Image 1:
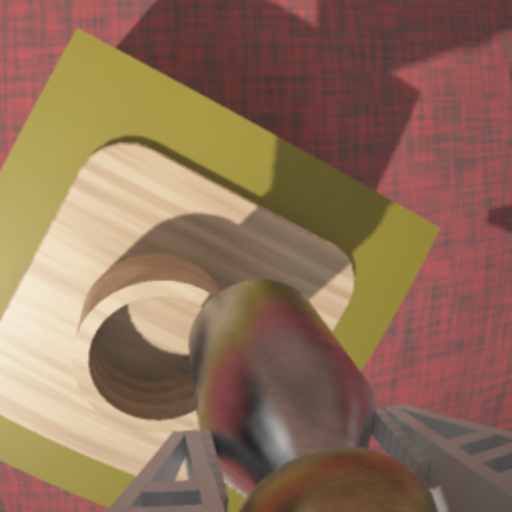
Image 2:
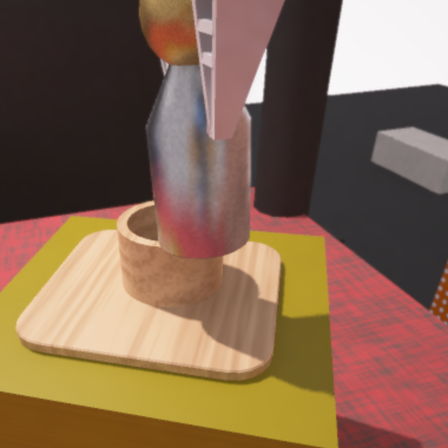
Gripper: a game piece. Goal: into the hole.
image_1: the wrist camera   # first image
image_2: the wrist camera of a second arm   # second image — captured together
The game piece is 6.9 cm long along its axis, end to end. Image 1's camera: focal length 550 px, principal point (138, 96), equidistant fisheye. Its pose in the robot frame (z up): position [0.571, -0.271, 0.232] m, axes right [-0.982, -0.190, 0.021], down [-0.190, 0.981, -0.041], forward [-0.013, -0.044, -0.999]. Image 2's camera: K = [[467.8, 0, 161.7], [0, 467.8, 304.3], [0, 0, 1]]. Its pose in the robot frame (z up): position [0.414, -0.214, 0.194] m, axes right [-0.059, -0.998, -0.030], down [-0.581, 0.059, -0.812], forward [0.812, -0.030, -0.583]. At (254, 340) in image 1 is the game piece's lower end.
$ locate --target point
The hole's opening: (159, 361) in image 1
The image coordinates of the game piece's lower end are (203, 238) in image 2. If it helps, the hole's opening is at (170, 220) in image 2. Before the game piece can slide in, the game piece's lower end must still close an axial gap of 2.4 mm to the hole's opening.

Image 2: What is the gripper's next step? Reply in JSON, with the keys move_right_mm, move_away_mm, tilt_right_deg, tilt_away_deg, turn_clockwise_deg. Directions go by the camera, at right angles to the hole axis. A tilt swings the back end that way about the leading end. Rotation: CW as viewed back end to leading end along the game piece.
{"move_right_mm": -10.3, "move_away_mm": 16.7, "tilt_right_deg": 4, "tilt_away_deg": -2, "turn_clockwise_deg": 0}
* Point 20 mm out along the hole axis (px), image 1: (166, 409)
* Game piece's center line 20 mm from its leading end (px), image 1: (274, 389)
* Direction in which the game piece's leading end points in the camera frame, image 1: [0.03, -0.02, 1.00]
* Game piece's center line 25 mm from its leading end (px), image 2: (199, 153)
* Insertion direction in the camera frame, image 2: [0.03, 0.81, 0.58]
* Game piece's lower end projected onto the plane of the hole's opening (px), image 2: (203, 245)
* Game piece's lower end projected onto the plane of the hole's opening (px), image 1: (252, 335)
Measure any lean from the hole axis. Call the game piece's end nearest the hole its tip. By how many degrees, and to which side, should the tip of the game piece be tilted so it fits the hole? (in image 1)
4° to the left
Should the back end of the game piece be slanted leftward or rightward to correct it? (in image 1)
It should be slanted rightward.
